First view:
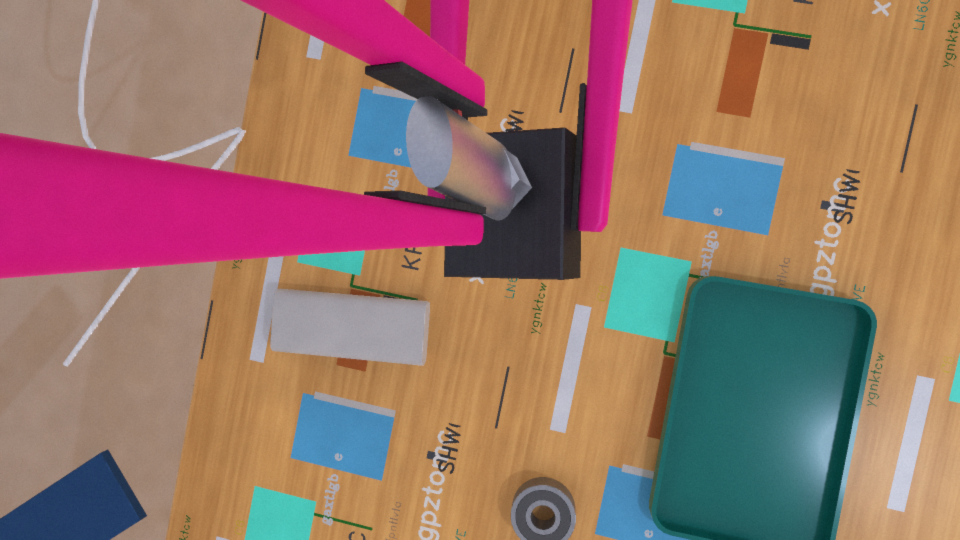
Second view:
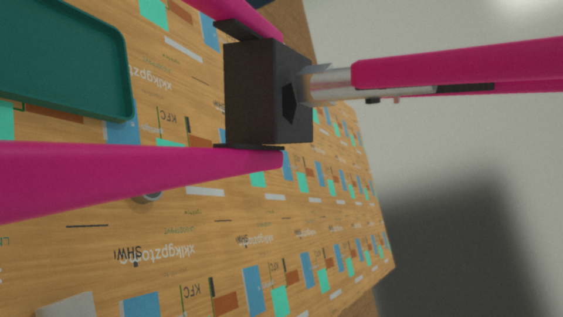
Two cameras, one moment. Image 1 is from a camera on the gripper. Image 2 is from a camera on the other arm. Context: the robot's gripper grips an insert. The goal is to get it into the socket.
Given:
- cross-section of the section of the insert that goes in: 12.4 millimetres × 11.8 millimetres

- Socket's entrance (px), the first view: (491, 175)
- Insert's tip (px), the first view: (504, 185)
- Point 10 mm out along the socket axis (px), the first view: (474, 169)
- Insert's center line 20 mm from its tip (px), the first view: (468, 164)
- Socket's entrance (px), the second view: (289, 103)
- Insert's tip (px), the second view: (303, 87)
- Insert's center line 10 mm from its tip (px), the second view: (335, 84)
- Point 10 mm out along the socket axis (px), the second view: (322, 101)
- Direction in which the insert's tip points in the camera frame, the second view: [-0.88, 0.00, 0.47]
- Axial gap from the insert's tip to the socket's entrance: 4 mm
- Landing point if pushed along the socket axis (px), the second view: (292, 88)
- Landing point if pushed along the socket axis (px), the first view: (510, 187)

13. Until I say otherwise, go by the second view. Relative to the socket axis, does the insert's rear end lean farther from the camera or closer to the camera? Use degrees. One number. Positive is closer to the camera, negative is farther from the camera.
6

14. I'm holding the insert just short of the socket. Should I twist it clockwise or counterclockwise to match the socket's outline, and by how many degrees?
Clockwise, 11 degrees.

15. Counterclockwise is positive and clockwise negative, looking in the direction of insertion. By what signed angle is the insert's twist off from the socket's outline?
+11°

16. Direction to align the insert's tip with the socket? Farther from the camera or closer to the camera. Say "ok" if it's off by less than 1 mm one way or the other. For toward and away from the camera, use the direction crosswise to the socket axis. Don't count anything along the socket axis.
Closer

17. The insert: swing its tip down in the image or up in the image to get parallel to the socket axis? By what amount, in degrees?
1° up
